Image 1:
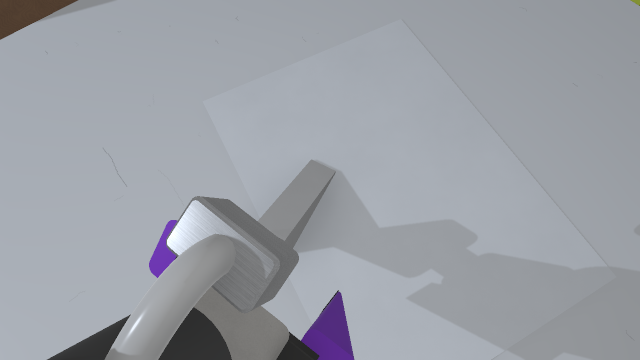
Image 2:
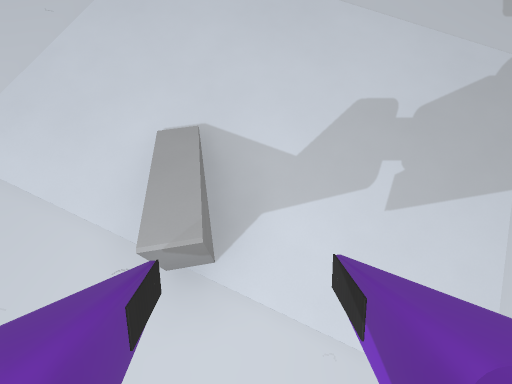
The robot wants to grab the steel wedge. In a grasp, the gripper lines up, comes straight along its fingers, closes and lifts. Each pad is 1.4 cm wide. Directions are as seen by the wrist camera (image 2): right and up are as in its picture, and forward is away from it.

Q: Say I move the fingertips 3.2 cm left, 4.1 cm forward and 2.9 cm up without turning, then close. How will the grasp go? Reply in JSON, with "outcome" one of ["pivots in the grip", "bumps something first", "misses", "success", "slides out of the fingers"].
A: {"outcome": "success"}
